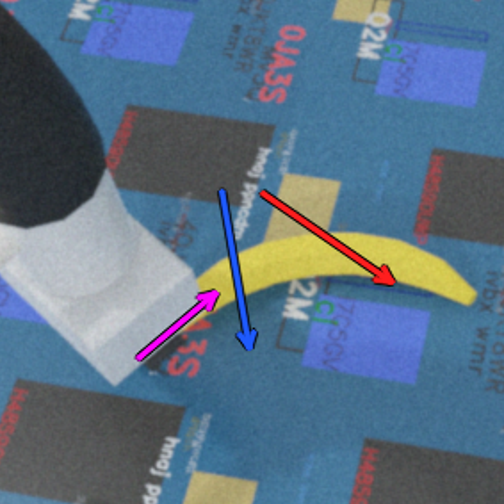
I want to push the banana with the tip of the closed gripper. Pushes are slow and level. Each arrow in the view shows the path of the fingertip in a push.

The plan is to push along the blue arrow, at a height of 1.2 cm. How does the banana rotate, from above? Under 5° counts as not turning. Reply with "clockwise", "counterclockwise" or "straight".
counterclockwise
